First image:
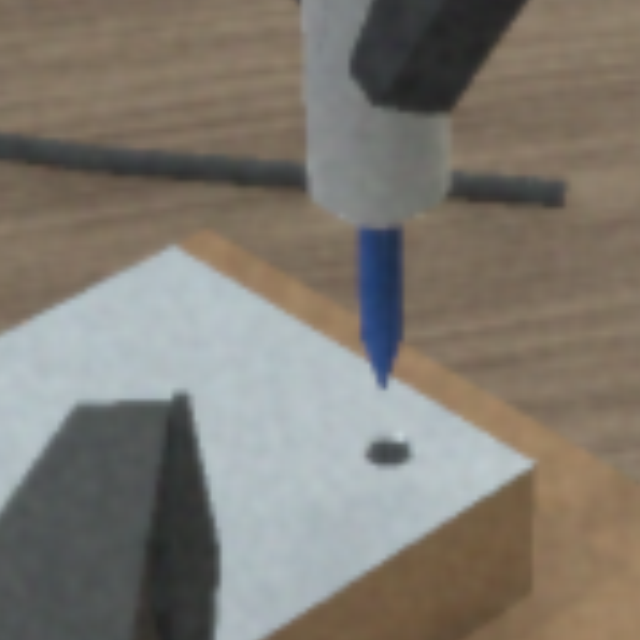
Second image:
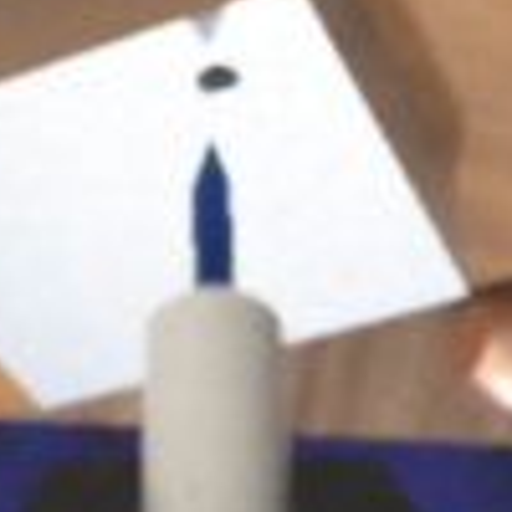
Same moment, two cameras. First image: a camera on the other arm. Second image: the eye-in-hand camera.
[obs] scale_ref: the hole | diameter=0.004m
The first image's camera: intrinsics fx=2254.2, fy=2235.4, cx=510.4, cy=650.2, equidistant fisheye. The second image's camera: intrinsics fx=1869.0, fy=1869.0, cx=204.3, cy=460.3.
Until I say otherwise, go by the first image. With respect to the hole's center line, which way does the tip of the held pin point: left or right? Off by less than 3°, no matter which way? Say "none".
none
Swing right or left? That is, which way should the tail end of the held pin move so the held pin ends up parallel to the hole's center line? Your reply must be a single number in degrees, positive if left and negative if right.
0
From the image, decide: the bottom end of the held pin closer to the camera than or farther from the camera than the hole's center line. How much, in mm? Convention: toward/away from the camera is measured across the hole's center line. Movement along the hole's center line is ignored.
0.6 mm farther
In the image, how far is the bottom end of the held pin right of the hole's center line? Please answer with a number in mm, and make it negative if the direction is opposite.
-0.4
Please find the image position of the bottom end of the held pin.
[382, 387]
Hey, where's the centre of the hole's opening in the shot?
[388, 449]
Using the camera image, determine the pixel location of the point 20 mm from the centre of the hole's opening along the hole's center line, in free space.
[384, 258]
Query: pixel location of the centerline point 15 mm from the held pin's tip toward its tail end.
[379, 241]
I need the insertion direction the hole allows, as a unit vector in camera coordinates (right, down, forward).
[-0.02, 0.72, 0.69]
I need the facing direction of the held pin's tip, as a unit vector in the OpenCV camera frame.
[-0.02, 0.72, 0.69]
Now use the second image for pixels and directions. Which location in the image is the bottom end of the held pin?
[211, 136]
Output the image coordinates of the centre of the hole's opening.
[218, 81]
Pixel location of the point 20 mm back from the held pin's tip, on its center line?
[213, 325]
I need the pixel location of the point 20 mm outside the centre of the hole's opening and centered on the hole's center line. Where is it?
[221, 261]
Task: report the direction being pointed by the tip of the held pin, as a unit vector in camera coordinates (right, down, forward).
[-0.01, -0.85, 0.53]
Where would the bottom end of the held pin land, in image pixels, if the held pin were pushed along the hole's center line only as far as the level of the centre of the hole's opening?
[210, 82]
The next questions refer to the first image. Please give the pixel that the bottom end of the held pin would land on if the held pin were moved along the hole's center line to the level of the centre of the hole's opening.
[384, 445]
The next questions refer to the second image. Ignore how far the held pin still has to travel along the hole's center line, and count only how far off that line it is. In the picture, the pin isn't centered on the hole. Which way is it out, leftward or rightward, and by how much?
Leftward, 0.7 mm
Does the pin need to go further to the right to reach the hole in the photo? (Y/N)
Y
